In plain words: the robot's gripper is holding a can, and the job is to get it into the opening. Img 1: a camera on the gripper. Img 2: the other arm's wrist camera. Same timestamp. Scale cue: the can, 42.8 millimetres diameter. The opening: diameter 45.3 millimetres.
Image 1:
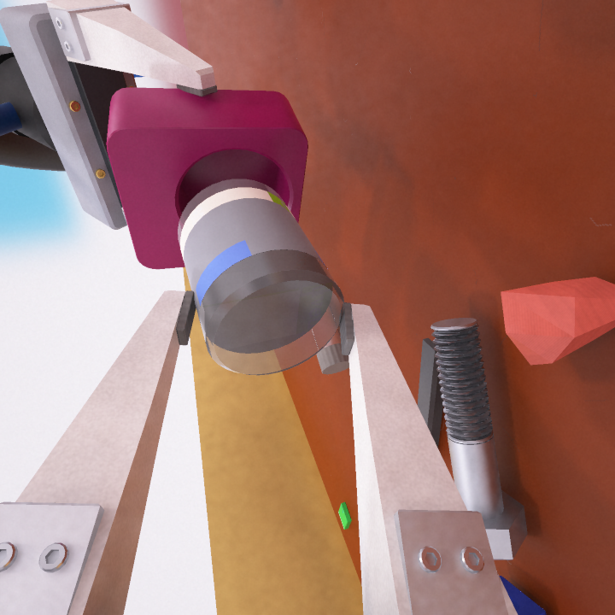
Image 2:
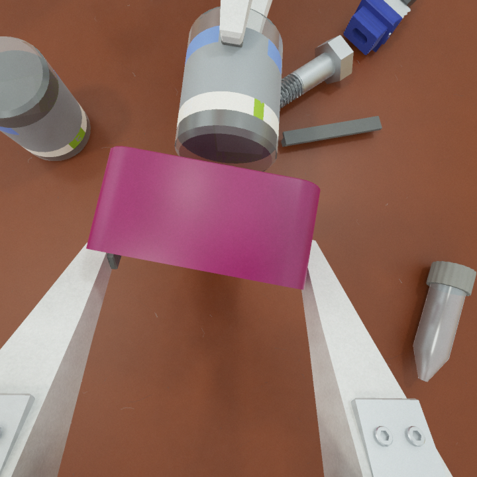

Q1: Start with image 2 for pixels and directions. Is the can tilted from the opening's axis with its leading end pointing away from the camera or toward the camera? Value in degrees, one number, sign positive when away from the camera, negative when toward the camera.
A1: -6.4
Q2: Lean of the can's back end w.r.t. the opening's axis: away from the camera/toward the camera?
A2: away
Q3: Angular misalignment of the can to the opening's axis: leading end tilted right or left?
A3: right
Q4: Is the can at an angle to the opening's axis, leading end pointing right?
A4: yes
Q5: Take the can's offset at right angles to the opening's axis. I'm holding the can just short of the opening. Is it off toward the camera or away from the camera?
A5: It's off toward the camera.
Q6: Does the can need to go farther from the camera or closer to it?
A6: Farther from the camera, by 3 mm.
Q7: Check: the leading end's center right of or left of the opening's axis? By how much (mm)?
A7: 0 mm
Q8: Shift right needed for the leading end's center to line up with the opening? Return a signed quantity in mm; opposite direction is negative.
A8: 0
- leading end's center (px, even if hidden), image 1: (235, 228)
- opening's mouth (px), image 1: (236, 202)
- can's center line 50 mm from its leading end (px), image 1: (274, 318)
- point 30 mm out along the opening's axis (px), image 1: (248, 252)
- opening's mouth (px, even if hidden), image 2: (218, 198)
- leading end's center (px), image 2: (225, 158)
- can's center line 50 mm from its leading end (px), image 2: (235, 57)
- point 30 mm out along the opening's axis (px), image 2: (232, 131)
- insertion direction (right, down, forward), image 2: [-0.19, 0.98, -0.11]
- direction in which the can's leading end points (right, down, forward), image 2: [-0.07, 0.97, -0.21]
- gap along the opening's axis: 16 mm
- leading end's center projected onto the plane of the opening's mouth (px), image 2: (218, 196)
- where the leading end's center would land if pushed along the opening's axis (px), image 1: (229, 203)
